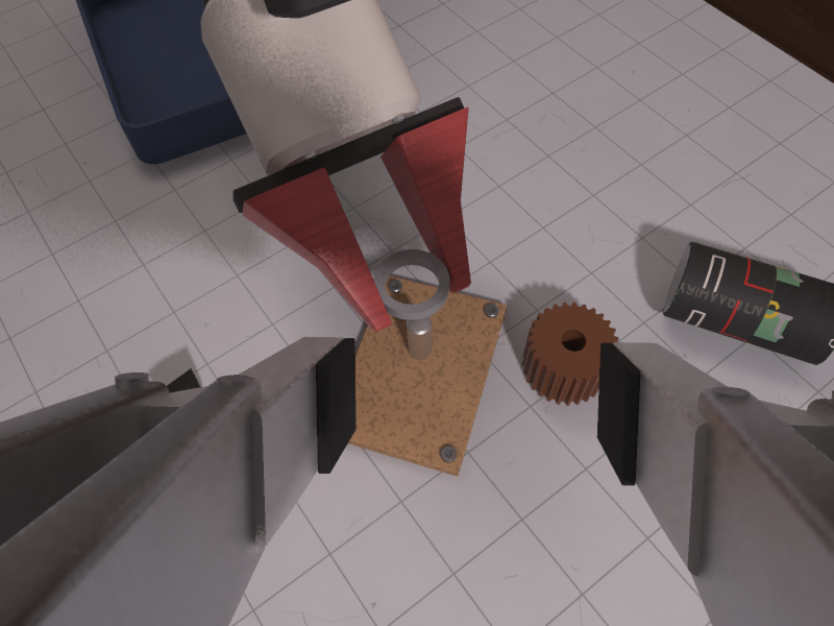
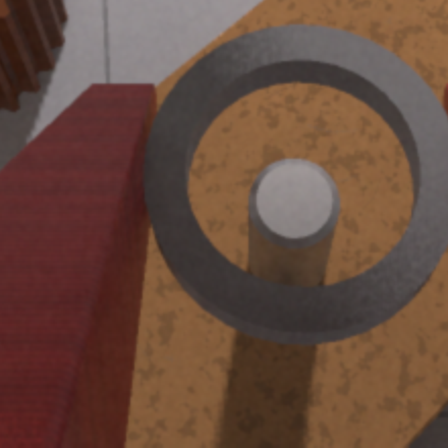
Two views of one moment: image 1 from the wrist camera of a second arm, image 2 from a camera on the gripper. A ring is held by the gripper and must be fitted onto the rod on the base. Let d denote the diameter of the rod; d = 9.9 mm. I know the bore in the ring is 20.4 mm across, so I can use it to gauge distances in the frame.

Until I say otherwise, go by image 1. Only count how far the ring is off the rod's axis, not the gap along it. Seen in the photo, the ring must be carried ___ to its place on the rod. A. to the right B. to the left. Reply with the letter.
A
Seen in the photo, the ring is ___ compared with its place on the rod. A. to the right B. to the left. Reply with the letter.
B
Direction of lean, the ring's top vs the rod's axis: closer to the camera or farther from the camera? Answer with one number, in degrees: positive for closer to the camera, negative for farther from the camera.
0
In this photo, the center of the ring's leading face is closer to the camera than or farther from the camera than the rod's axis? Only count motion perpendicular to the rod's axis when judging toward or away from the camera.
farther
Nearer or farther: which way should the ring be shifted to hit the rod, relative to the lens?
Nearer
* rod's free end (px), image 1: [418, 322]
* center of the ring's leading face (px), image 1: [411, 287]
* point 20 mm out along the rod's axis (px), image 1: [417, 295]
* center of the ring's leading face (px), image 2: [300, 186]
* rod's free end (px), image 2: [294, 200]
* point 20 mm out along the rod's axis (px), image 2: [302, 131]
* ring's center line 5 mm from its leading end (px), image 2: [303, 167]
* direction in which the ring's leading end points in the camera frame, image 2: [-0.02, 0.52, 0.86]
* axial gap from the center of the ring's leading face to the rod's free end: 18.5 mm
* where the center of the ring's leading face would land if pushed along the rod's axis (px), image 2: [293, 243]
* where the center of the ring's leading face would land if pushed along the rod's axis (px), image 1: [413, 313]
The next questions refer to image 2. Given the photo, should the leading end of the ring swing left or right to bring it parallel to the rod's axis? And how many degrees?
0°
